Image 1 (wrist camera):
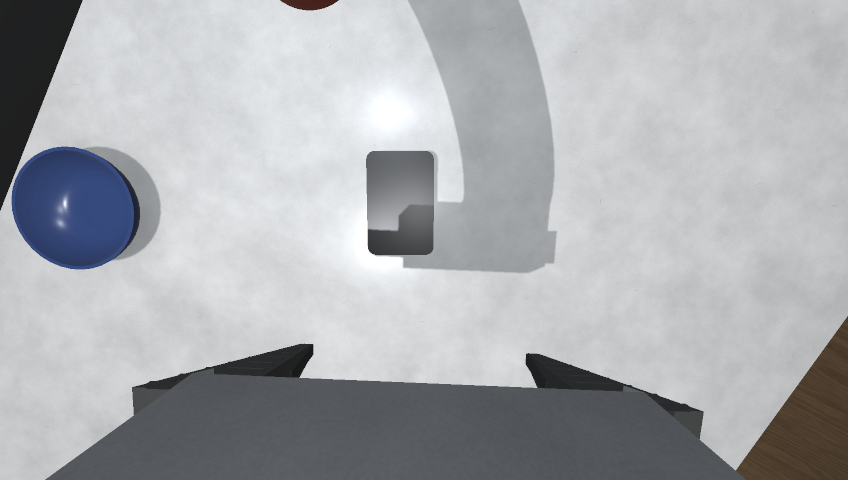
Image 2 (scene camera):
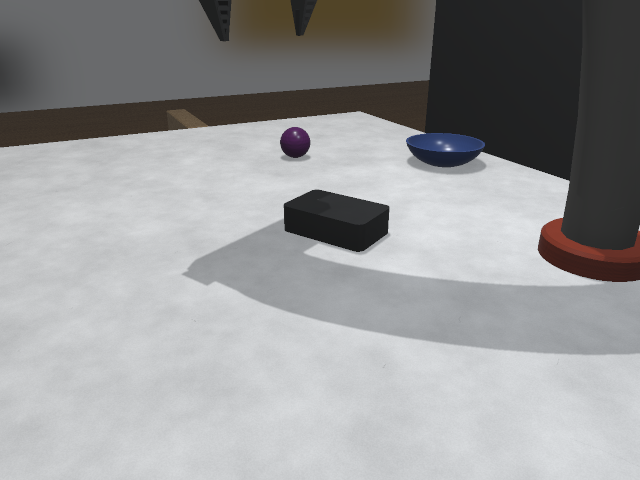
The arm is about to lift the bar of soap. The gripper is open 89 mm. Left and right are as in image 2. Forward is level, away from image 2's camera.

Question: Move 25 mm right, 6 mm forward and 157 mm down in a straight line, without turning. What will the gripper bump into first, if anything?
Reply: Nothing
